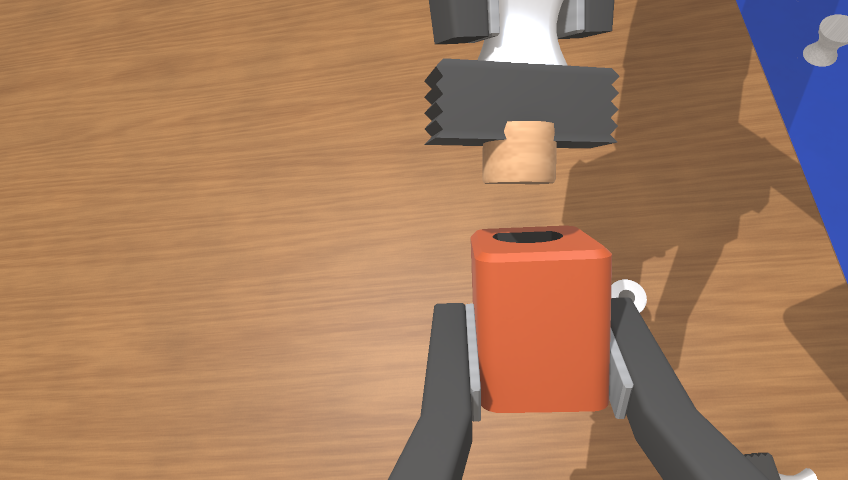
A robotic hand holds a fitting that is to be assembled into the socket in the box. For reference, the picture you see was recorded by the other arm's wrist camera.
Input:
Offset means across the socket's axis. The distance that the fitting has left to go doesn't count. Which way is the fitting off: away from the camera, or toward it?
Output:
toward

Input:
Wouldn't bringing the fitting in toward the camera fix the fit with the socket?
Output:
No

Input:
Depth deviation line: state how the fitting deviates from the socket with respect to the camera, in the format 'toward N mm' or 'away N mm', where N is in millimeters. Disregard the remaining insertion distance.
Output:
toward 7.7 mm

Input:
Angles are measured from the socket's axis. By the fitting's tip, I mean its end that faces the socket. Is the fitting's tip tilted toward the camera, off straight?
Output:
Yes.

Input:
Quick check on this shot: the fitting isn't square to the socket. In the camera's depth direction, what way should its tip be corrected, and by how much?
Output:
Away from the camera, 8°

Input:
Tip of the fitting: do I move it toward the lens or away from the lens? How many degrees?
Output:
Away from the lens, 8°

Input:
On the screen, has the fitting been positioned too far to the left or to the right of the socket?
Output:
It has been positioned too far to the left.

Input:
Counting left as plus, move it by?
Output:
-1.5 mm

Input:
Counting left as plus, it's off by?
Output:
1.5 mm
